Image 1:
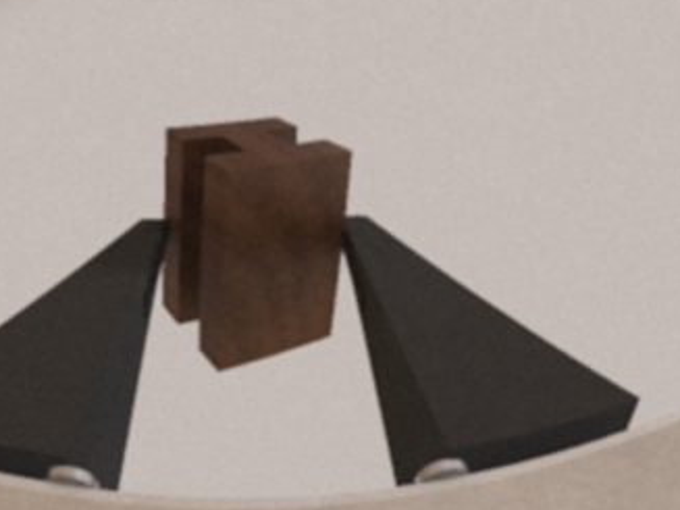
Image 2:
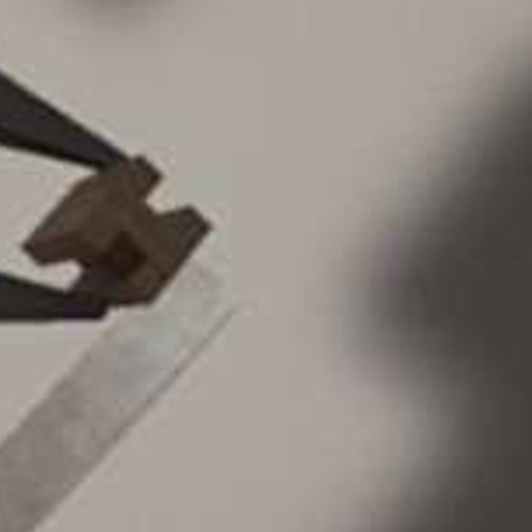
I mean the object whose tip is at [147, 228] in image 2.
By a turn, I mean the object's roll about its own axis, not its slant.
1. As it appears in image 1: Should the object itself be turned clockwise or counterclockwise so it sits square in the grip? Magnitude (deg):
Clockwise, 30°

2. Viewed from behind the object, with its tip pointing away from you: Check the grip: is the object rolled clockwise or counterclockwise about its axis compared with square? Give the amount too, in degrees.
Counterclockwise, 30°

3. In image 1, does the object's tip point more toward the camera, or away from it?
Away

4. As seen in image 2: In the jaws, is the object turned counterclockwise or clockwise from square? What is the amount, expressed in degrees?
Clockwise, 30°

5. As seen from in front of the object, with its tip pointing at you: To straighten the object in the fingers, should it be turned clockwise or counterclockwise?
Counterclockwise
